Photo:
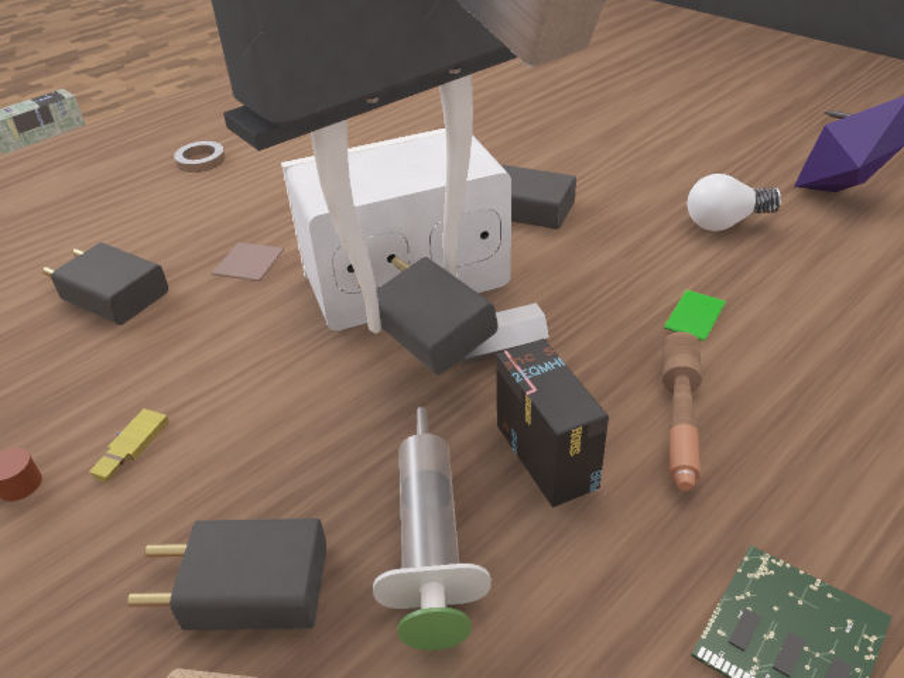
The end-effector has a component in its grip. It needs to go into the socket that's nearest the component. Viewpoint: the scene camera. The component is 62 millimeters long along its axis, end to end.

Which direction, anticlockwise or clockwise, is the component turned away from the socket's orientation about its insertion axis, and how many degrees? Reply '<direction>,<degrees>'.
anticlockwise,11

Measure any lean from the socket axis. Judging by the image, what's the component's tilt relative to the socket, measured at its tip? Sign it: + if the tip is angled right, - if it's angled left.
-17°

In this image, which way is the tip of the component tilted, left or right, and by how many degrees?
Left, 17 degrees

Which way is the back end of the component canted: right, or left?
It's canted right.

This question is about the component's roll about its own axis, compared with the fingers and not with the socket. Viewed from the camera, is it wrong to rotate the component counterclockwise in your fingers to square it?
Yes

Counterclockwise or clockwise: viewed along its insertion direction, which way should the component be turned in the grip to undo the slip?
It should be turned clockwise in the grip.

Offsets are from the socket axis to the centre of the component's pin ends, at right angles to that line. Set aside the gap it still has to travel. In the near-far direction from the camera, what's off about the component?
It's too near the camera.

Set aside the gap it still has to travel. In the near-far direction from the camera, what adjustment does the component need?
Move it farther from the camera.

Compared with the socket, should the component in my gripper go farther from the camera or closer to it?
It should go farther from the camera.
